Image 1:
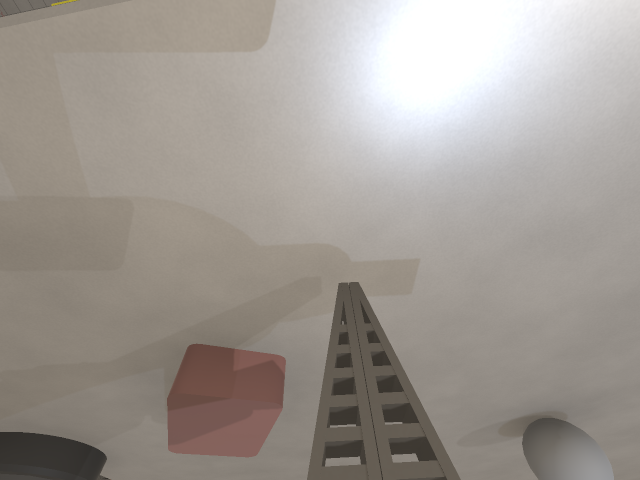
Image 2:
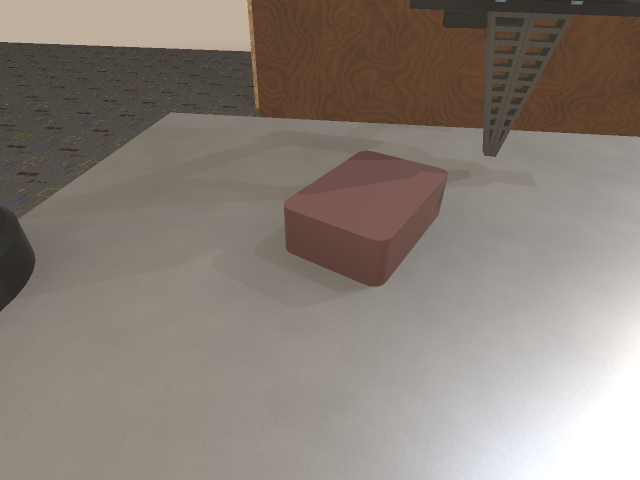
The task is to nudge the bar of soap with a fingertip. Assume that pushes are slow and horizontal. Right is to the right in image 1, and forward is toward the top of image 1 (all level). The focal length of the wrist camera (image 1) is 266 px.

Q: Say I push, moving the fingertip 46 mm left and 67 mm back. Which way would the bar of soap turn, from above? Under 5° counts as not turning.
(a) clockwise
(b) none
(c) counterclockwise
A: b
